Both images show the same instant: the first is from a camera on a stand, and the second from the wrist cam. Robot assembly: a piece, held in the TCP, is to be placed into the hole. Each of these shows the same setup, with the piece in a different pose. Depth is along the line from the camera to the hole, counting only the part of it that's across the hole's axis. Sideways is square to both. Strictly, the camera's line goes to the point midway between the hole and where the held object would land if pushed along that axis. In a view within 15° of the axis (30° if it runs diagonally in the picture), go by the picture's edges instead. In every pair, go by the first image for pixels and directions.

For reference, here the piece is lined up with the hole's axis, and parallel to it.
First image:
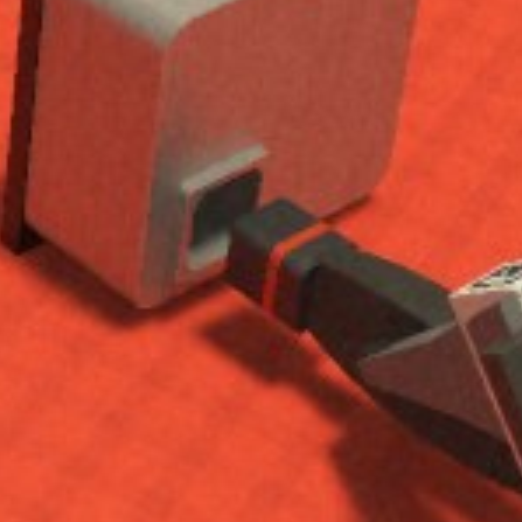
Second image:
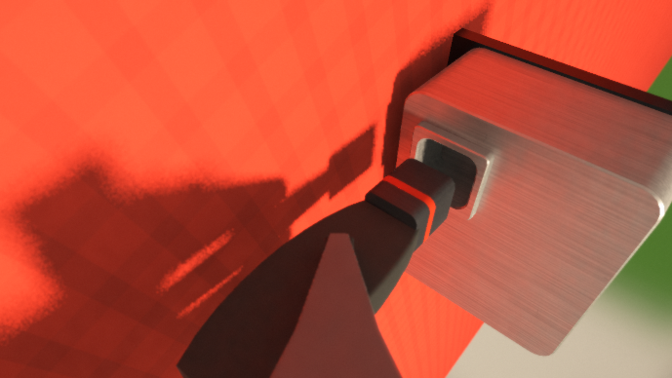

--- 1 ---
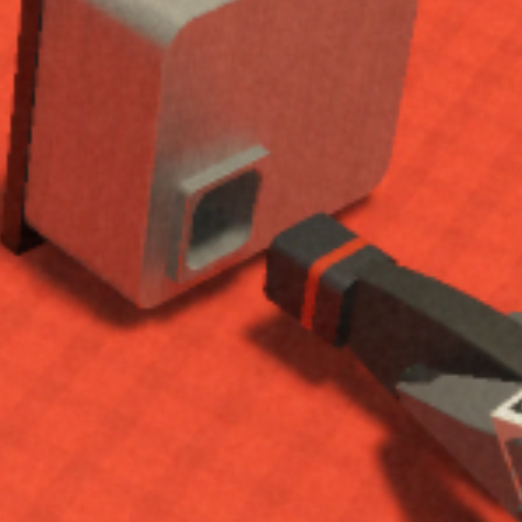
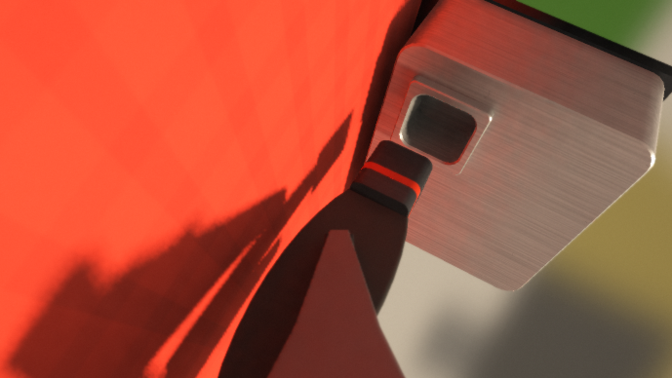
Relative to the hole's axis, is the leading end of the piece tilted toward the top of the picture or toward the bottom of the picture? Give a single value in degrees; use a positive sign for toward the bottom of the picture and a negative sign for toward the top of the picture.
0.0
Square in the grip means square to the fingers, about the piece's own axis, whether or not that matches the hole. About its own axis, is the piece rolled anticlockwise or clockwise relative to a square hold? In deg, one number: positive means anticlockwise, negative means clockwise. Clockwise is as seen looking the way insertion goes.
-10.1
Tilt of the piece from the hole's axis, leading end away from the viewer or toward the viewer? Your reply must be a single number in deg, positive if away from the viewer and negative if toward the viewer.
0.0

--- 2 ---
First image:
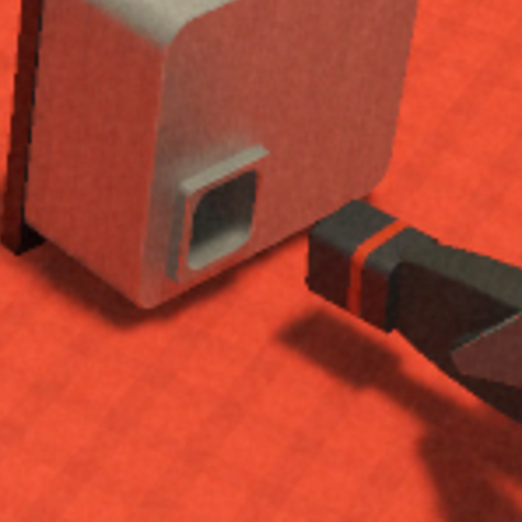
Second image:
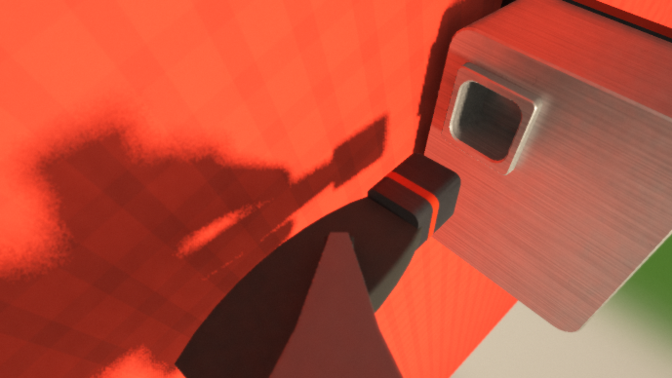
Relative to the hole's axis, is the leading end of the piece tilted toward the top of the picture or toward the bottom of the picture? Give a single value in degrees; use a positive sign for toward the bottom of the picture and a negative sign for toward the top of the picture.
5.2
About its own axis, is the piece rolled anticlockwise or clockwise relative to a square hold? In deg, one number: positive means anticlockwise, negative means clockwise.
0.0
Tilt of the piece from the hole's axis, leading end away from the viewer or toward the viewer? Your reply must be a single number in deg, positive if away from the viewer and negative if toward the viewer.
-0.4

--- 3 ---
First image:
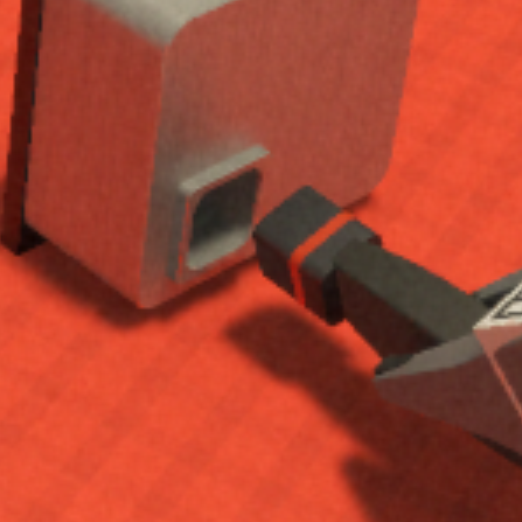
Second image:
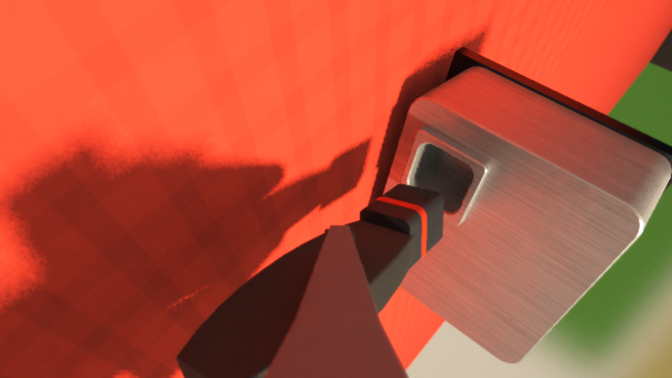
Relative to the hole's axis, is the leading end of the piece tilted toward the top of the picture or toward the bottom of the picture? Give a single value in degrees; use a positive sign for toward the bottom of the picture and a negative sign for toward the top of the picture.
-2.0
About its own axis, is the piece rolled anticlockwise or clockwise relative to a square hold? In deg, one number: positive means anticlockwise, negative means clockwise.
15.5
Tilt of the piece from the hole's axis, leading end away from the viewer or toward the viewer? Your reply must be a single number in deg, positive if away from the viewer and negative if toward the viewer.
2.2

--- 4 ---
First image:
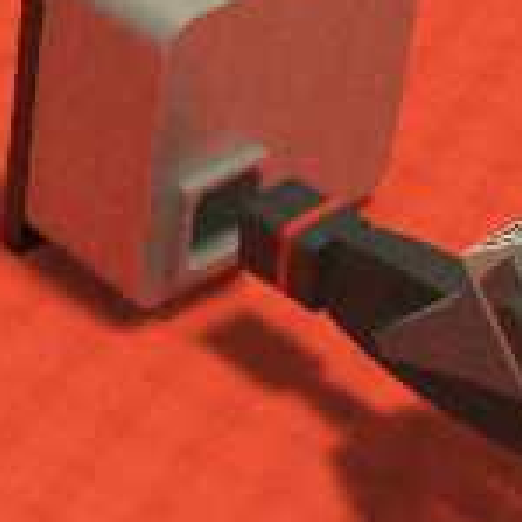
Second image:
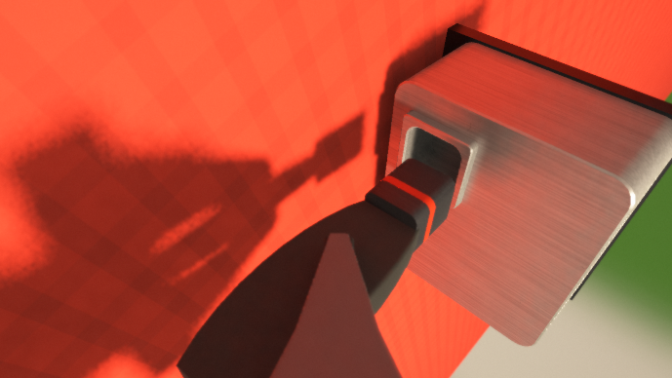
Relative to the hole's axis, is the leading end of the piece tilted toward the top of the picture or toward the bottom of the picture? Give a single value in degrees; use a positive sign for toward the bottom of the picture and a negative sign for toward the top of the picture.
2.3
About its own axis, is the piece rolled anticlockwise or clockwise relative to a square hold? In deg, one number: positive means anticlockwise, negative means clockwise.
0.0
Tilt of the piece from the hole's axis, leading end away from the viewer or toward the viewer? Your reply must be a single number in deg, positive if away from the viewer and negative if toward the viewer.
1.5

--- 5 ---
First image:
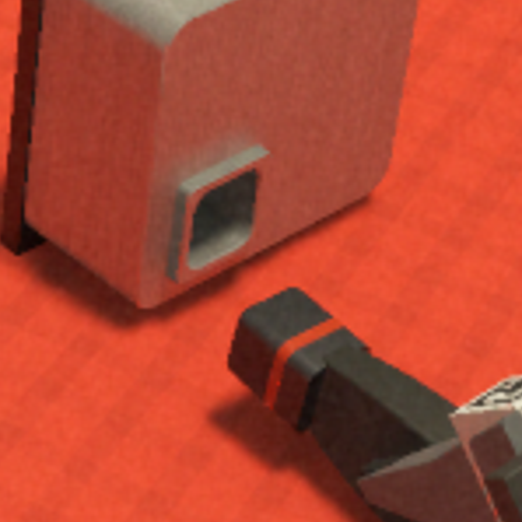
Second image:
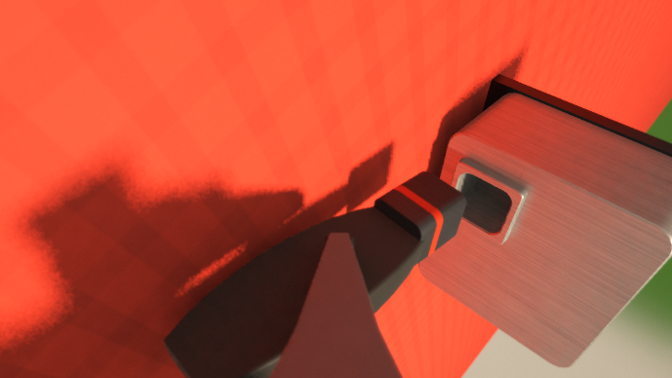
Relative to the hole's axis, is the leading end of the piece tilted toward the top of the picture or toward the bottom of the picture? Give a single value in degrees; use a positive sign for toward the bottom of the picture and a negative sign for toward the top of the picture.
-5.3
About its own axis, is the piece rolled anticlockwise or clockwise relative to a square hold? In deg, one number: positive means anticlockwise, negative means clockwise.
0.2
